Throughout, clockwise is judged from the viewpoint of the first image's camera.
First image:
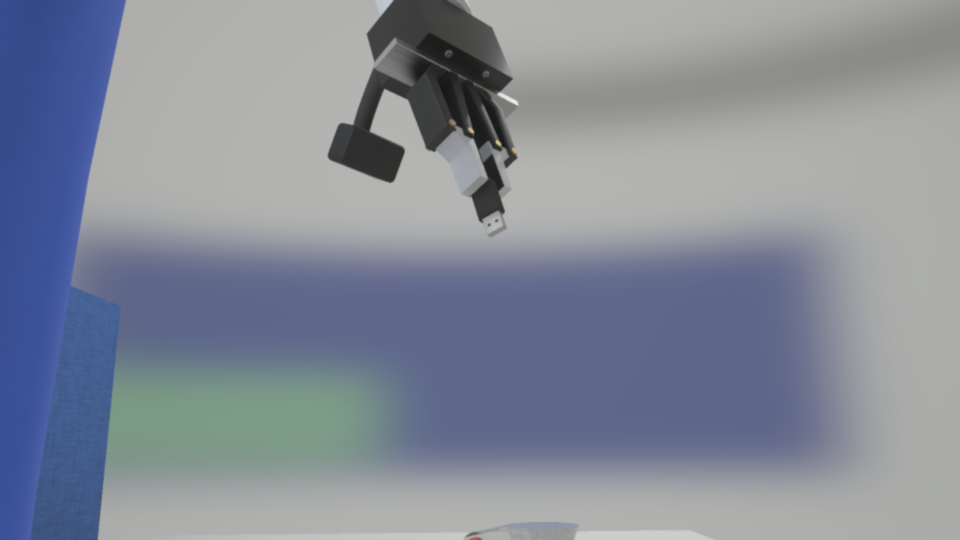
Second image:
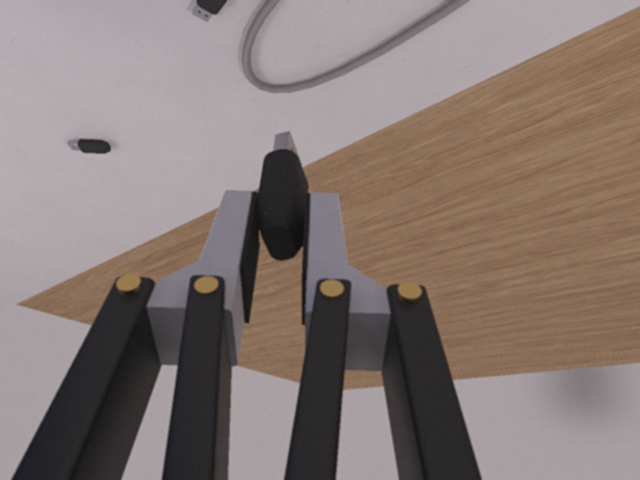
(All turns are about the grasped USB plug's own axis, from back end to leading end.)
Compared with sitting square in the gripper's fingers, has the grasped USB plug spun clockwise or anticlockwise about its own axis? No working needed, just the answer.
clockwise
